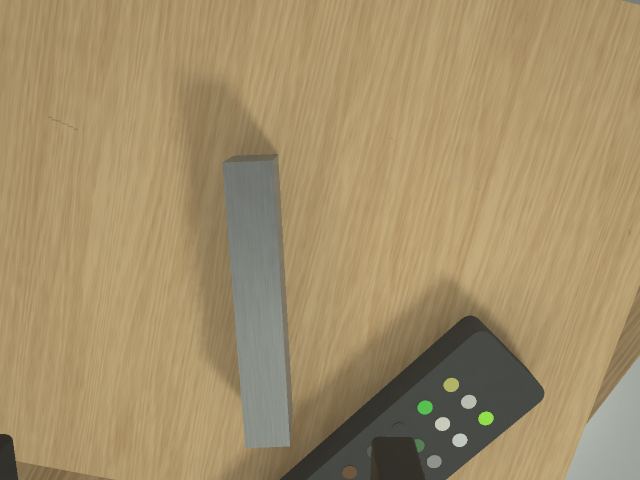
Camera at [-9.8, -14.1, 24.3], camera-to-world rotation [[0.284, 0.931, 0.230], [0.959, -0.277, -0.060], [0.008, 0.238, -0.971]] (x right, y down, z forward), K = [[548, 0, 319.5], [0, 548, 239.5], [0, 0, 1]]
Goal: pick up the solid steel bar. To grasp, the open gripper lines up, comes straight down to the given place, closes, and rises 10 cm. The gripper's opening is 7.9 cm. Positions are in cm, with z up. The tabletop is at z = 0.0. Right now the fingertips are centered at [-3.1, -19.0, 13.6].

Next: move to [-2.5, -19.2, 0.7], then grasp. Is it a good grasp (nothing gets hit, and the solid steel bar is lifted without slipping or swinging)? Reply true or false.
true

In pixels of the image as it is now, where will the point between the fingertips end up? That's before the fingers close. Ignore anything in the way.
[255, 296]

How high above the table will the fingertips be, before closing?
0.7 cm
